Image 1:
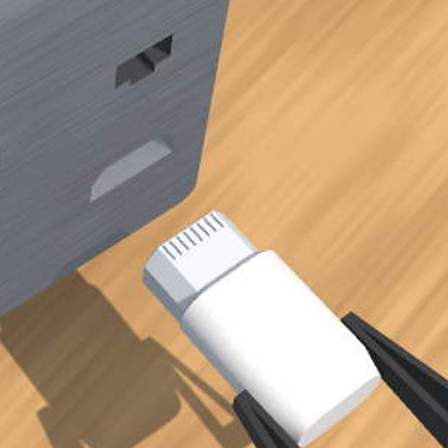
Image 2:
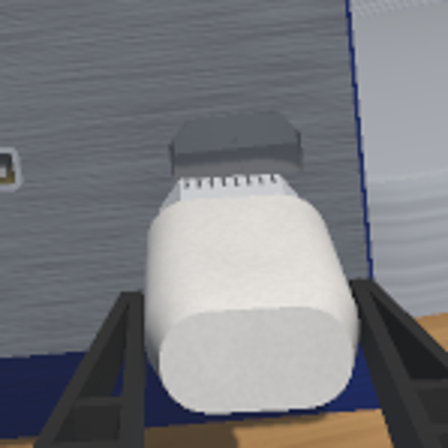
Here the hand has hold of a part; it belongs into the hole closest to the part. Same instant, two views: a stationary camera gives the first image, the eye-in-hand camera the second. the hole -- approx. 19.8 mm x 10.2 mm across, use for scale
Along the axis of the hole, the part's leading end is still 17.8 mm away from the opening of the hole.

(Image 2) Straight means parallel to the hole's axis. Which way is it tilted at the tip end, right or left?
left

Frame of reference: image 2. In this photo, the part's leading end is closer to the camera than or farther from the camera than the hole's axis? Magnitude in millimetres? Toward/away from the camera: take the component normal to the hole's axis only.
farther, 2 mm

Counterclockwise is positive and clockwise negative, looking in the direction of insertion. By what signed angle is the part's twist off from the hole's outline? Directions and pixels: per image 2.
-3.2°

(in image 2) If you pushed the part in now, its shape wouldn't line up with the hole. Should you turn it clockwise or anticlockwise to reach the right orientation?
Turn it anticlockwise.

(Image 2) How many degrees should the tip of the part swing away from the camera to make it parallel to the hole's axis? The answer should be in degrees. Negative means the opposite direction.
-3.2

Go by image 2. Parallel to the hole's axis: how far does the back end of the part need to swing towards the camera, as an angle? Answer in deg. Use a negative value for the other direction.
-3.2
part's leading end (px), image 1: (182, 241)
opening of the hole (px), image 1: (133, 163)
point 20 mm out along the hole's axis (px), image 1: (196, 240)
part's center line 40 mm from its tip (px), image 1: (327, 398)
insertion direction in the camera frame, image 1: [-0.58, -0.71, 0.40]
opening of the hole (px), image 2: (234, 146)
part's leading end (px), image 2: (230, 209)
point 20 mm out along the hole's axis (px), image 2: (239, 199)
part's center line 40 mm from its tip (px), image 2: (253, 346)
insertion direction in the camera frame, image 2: [0.06, -0.24, 0.97]
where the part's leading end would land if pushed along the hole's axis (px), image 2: (227, 161)
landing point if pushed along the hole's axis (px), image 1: (127, 173)
